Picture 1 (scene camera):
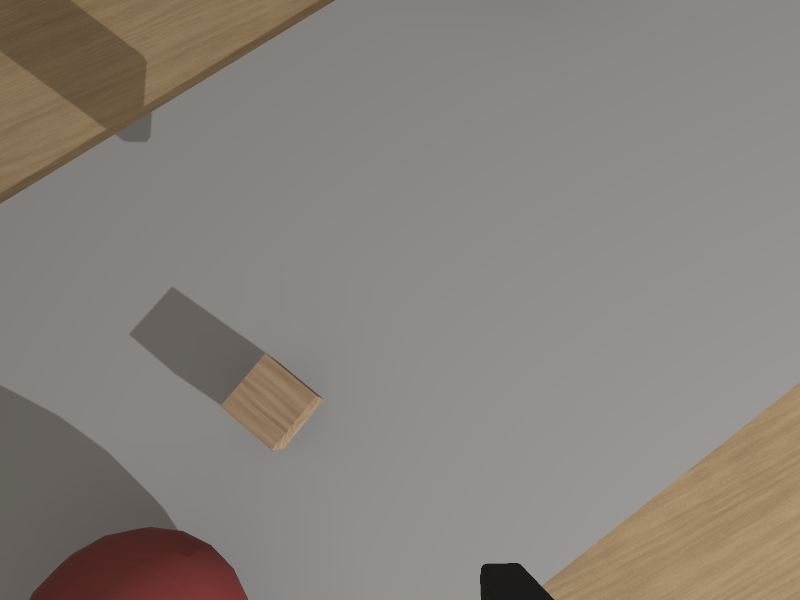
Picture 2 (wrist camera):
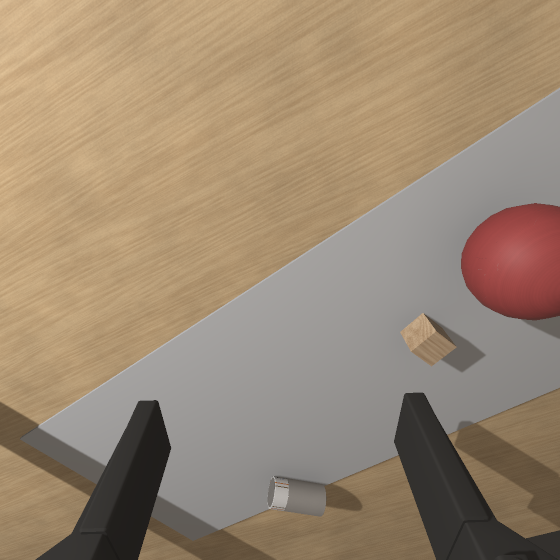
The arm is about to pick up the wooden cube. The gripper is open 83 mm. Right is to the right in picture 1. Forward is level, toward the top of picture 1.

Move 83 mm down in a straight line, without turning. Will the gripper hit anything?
No
